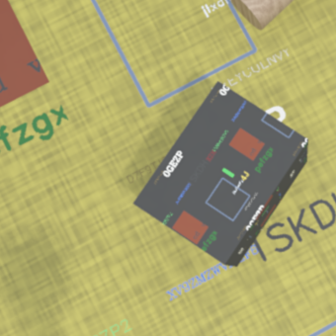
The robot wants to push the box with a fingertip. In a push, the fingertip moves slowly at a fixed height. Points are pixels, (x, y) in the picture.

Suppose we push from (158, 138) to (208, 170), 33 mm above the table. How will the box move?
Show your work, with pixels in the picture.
In the picture, it goes mostly right.
The center of mass is at (228, 180).
The push's line passes through the center of mass.
Pushing right, through the center of mass, slides it with almost no turn.
Answer: It slides along with almost no turn.
